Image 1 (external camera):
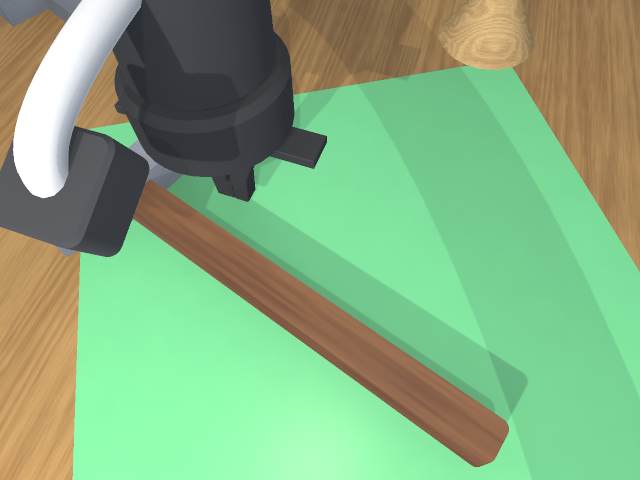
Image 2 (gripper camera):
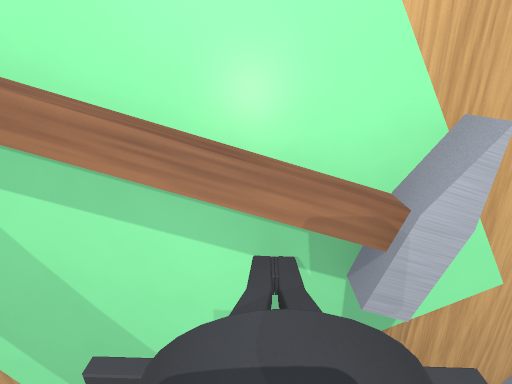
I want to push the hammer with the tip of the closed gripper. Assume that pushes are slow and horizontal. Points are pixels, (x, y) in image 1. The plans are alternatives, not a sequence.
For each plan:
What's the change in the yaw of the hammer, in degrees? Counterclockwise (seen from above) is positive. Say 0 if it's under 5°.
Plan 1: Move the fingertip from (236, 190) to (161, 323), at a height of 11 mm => -44
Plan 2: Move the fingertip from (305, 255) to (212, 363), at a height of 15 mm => -32
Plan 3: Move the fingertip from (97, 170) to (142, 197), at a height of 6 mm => 0
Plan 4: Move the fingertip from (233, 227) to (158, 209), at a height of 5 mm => -18
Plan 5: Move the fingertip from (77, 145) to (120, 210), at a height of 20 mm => 20
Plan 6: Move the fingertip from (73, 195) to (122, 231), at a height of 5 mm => 28
